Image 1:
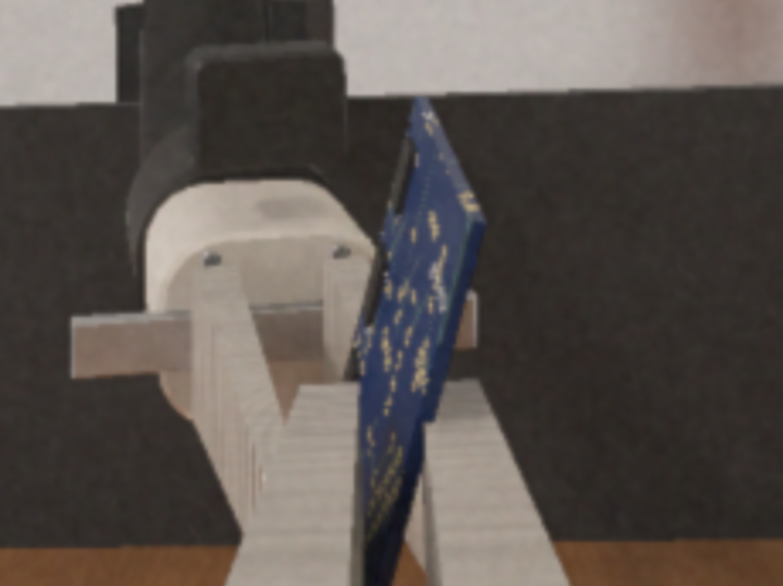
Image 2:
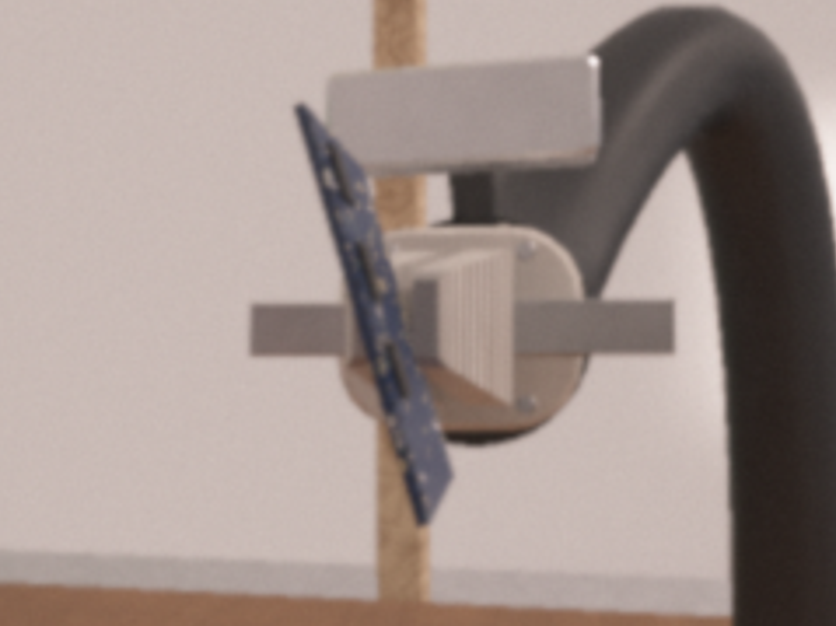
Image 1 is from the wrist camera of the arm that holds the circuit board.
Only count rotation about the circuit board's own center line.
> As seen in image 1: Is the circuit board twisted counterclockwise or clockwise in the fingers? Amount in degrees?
clockwise, 16°

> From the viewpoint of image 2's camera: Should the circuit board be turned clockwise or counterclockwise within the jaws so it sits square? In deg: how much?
clockwise, 16°

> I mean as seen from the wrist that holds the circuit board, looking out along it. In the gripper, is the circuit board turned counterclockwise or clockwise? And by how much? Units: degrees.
clockwise, 16°
